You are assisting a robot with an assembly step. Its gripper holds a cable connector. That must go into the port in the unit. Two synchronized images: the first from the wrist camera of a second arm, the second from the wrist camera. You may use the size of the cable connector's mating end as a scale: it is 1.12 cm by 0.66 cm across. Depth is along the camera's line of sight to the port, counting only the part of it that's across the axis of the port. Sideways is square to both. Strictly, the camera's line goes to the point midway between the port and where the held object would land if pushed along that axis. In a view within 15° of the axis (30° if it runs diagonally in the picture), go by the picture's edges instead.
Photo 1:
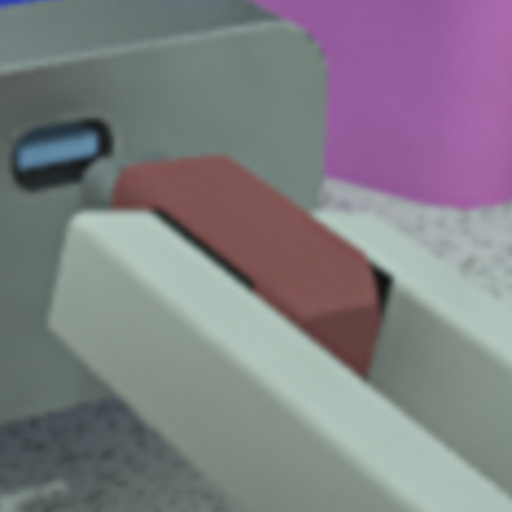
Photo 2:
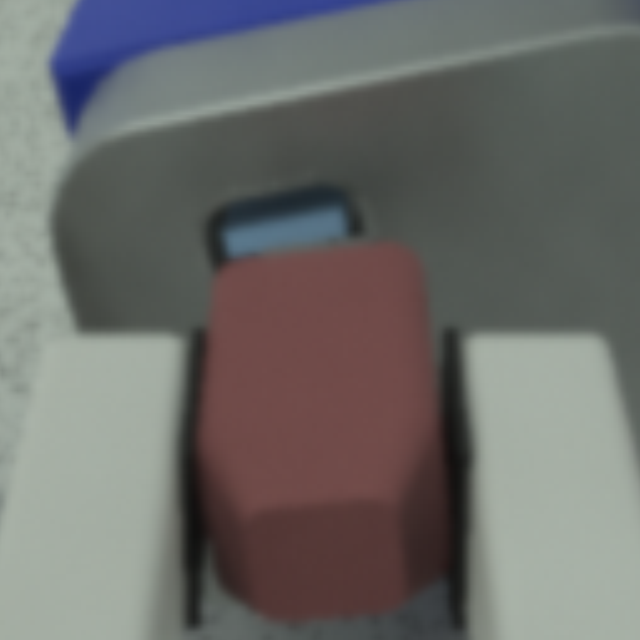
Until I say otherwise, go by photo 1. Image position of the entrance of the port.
[62, 154]
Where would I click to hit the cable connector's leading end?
[127, 183]
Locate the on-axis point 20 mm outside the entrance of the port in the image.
[153, 227]
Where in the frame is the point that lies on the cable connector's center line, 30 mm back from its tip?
[290, 310]
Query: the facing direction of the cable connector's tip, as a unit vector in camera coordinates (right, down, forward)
[-0.47, -0.37, 0.80]
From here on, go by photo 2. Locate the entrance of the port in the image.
[284, 237]
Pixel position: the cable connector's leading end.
[324, 281]
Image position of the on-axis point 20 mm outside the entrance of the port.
[271, 351]
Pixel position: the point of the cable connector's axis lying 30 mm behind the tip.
[325, 494]
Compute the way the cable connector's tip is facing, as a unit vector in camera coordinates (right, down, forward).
[0.02, -0.50, 0.86]
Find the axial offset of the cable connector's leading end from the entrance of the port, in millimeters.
8.6 mm
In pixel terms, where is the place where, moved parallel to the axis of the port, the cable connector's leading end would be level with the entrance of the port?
[328, 235]
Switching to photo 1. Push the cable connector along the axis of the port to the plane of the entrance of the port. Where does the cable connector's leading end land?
[89, 153]
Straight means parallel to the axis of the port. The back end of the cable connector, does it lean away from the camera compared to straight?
Yes
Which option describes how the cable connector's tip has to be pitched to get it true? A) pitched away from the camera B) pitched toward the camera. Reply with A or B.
A
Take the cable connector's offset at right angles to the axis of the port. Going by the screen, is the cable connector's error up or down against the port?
The error is up on the screen.
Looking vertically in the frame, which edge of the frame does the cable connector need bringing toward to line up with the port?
The bottom edge
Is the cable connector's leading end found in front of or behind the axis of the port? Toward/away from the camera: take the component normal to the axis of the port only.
Behind
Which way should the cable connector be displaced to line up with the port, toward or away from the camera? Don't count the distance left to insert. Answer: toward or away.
toward
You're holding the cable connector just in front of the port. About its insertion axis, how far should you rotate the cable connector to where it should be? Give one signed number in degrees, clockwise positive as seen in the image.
-5°
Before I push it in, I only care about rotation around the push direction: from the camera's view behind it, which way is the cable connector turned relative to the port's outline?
Clockwise
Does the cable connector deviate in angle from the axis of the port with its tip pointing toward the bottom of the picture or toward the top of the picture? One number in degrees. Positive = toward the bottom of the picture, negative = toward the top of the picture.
0
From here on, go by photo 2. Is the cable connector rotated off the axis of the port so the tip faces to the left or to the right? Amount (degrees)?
Left, 2°
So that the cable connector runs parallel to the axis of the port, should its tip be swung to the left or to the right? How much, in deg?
Right, 2°
